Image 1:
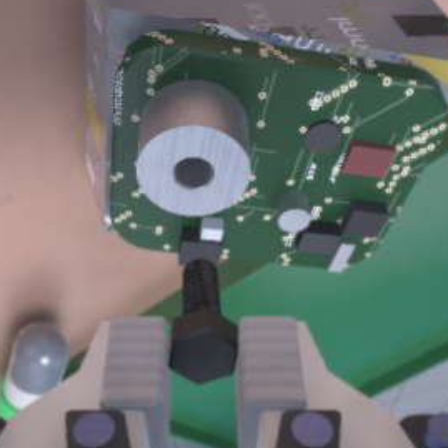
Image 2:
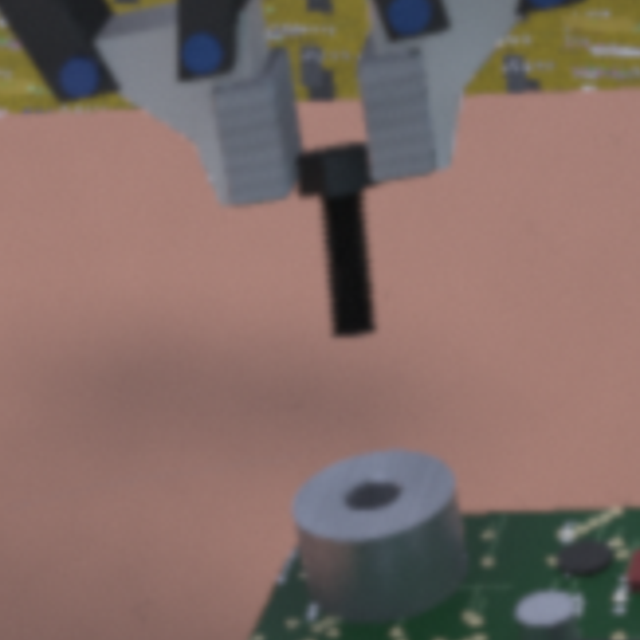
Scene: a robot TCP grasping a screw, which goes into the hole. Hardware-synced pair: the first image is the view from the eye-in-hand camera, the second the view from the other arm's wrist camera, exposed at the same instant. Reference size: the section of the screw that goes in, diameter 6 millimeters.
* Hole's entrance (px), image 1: (193, 174)
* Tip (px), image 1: (200, 273)
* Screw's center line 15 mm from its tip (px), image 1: (202, 326)
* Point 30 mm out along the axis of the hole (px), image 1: (191, 301)
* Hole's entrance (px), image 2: (372, 494)
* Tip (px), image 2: (354, 333)
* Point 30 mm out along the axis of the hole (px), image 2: (336, 290)
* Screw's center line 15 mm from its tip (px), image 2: (343, 211)
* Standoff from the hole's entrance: 24 mm
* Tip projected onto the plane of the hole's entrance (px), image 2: (382, 493)
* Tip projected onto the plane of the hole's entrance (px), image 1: (200, 175)

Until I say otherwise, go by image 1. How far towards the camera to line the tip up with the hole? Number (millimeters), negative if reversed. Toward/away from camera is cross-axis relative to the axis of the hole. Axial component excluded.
0

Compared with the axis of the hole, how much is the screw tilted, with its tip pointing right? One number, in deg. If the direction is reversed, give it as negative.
-1

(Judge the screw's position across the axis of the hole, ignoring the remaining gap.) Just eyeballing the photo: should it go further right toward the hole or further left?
It should go further left.

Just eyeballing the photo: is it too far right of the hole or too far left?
It's too far right.

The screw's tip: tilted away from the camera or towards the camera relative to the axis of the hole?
Away

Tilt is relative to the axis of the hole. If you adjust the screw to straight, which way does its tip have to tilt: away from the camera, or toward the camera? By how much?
Toward the camera, 19 degrees

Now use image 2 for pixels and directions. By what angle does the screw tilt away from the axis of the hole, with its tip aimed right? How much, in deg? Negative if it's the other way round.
-5

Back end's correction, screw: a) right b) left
b
